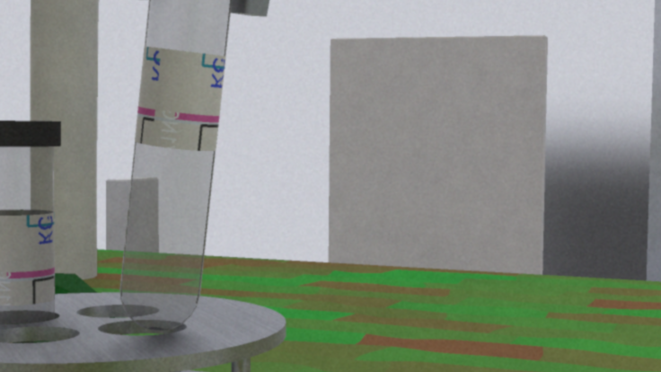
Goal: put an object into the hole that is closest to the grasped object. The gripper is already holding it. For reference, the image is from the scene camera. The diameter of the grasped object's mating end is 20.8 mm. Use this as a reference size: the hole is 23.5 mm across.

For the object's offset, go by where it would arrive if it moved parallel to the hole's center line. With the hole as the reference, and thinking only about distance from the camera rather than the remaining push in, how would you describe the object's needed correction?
Further from the camera
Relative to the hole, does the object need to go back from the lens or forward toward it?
Back from the lens, 5.1 mm.
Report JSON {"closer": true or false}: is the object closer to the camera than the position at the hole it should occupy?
{"closer": true}
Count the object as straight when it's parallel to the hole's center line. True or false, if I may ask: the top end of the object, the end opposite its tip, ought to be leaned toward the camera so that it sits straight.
False
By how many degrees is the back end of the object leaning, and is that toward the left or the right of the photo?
6°, toward the right.
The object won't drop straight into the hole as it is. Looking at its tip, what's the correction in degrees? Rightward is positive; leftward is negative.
+6°
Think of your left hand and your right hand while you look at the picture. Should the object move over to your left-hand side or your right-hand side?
It should move over to the left-hand side.
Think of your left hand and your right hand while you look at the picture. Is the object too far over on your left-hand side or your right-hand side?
It's too far over on the right-hand side.
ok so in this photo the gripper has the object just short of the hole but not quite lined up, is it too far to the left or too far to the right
too far to the right
